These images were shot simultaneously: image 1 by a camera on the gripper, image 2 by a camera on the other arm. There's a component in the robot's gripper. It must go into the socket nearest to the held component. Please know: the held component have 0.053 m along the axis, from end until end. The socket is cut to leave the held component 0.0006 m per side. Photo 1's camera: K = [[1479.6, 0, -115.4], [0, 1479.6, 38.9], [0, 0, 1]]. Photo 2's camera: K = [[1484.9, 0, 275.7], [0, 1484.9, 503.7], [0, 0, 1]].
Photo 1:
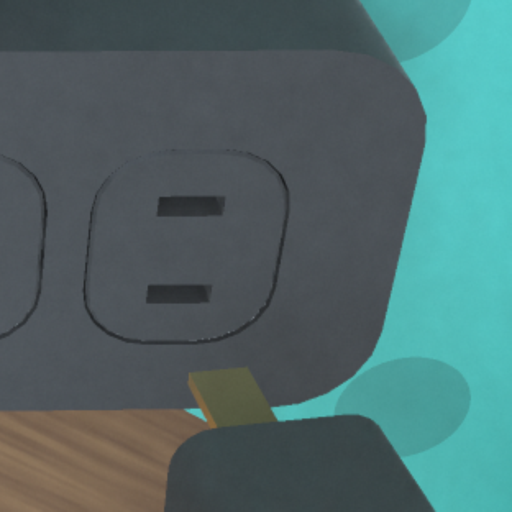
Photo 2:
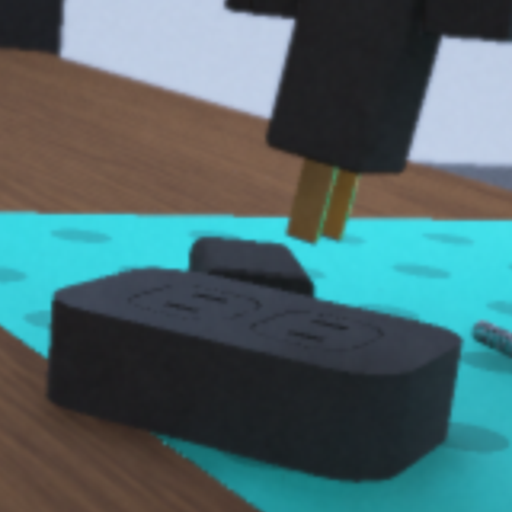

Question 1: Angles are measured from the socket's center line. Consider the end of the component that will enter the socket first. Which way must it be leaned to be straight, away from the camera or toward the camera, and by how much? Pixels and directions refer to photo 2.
Away from the camera, 2°
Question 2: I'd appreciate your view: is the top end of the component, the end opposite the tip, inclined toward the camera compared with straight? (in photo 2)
No
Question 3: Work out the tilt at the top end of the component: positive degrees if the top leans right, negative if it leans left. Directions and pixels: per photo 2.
+8°
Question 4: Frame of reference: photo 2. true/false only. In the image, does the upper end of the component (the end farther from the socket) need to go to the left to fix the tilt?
true
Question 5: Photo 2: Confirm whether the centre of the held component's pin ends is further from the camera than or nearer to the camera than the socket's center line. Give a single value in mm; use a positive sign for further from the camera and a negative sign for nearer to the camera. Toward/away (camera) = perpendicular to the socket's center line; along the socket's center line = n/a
-7.1
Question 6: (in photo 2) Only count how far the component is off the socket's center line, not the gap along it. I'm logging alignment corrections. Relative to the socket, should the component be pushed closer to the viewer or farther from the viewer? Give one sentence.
It should be pushed farther from the viewer.
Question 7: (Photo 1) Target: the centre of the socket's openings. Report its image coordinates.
x=184, y=251
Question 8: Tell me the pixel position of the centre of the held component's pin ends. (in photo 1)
x=211, y=421
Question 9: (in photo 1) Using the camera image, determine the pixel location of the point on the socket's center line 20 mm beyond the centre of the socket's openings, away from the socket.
x=223, y=371
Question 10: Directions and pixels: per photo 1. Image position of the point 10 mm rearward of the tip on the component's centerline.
x=244, y=486
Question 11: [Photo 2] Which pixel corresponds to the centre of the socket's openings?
x=318, y=330
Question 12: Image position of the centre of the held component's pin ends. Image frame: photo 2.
x=313, y=238
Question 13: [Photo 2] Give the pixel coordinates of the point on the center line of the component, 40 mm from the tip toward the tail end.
x=370, y=25
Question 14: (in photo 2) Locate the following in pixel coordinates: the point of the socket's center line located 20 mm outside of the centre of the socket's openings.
x=331, y=230
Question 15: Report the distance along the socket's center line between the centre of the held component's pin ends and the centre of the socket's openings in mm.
19.2 mm
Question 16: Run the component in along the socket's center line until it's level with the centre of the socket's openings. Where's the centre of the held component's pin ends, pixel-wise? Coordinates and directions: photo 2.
x=301, y=336
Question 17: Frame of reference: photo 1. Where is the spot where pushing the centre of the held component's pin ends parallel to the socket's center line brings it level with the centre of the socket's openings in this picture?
x=175, y=303
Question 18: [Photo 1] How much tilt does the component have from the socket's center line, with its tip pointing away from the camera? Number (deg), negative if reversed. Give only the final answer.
2
